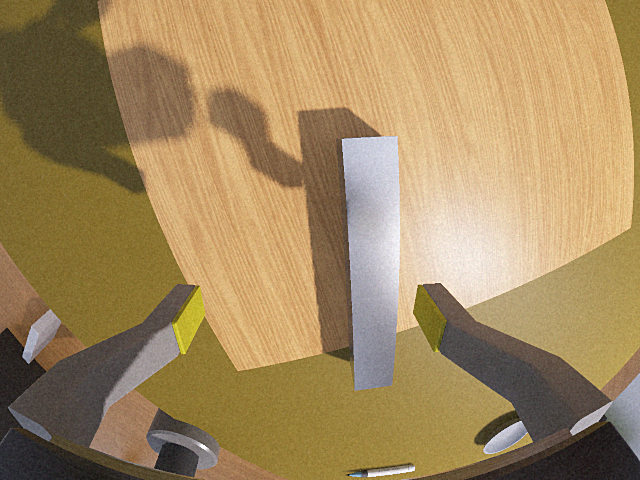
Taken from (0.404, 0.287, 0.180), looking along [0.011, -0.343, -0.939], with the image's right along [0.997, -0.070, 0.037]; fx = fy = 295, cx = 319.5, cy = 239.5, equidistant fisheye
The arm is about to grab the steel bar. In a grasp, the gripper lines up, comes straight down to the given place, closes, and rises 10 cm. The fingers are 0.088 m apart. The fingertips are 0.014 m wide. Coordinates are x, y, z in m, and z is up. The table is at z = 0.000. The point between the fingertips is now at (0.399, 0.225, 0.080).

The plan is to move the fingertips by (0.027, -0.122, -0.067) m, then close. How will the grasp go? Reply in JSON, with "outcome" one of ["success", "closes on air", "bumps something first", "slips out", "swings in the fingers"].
{"outcome": "closes on air"}
